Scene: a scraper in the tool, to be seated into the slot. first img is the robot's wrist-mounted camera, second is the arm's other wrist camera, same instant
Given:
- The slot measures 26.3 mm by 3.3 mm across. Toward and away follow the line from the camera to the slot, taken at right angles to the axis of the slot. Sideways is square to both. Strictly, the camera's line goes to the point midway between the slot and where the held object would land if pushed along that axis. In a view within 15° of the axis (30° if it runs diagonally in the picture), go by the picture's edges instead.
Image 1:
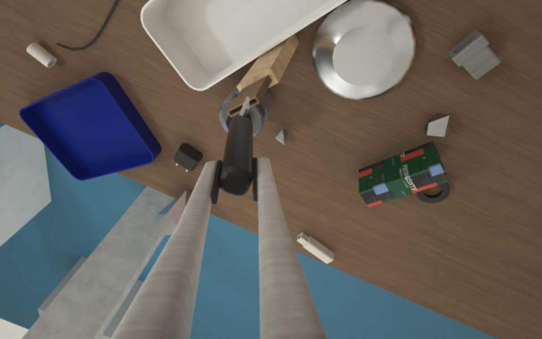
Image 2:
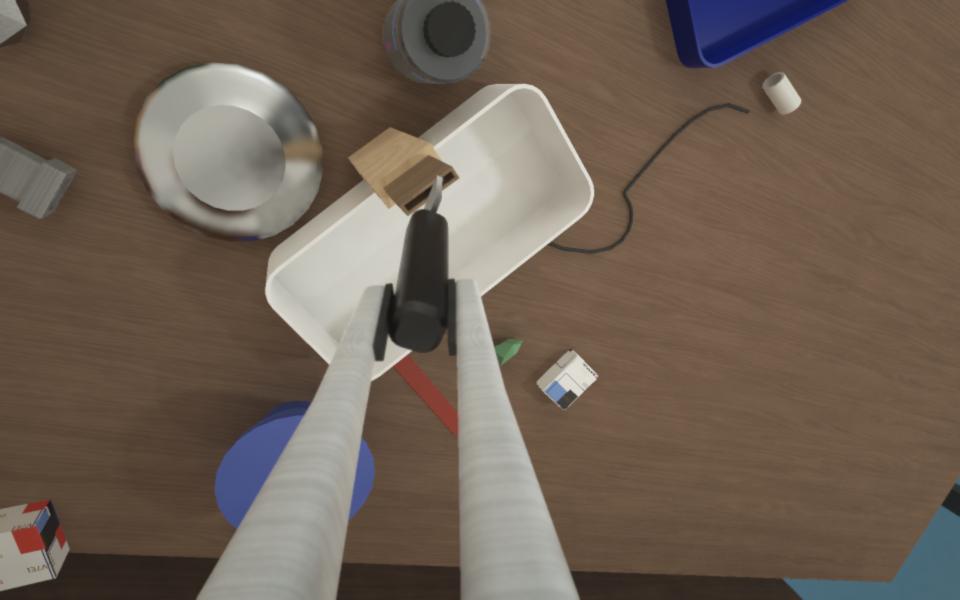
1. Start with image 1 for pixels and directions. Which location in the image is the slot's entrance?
(242, 107)
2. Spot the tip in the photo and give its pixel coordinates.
(242, 108)
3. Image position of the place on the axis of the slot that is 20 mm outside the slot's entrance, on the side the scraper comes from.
(235, 118)
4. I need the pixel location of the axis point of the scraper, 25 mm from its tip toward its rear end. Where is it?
(241, 120)
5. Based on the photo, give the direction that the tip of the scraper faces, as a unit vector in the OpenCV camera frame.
[-0.05, -0.49, 0.87]
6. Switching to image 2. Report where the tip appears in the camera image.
(429, 197)
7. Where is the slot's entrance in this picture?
(429, 191)
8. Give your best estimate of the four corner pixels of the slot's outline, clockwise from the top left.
(404, 205), (451, 171), (455, 177), (408, 211)
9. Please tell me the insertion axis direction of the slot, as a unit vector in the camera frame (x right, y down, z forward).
[-0.31, -0.34, 0.89]
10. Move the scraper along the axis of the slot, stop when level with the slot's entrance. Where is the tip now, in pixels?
(426, 194)
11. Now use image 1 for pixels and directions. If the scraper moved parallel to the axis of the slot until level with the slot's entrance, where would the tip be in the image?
(244, 105)
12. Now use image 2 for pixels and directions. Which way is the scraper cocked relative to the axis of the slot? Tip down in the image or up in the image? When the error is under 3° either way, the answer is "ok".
up
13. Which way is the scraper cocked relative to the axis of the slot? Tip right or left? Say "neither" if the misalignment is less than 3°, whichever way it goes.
right
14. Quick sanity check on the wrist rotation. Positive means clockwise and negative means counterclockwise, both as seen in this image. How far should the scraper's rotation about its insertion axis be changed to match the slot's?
36°
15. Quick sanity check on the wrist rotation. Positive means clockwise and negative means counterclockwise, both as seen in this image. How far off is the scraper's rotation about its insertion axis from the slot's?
-36°
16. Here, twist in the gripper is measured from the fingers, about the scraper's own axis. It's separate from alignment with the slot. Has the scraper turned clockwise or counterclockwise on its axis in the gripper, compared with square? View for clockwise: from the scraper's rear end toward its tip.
clockwise
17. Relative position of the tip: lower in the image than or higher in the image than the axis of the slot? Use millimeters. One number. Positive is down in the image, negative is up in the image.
+1.5
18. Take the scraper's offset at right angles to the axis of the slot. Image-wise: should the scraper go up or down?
Up
